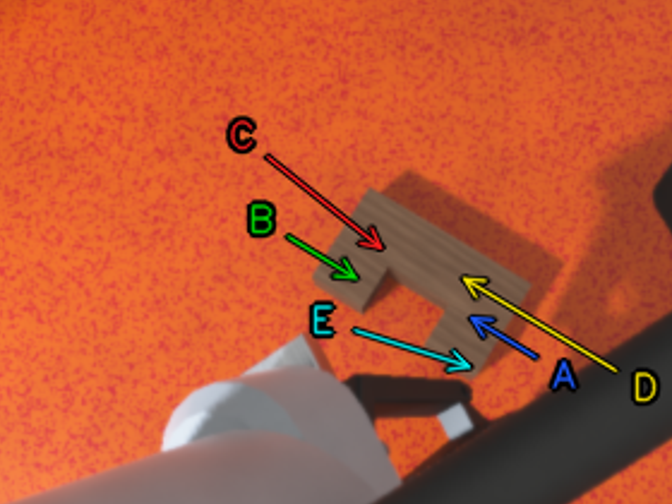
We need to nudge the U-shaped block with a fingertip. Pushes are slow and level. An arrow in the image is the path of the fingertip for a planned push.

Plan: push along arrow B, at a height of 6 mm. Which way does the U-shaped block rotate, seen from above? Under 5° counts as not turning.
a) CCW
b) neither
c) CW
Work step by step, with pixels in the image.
The push goes from [288, 236] to [355, 277].
In the image, it goes mostly right.
The center of mass is at [423, 280].
The push's line passes below the center of mass.
Pushing right, below the center of mass, turns it counterclockwise.
Answer: a
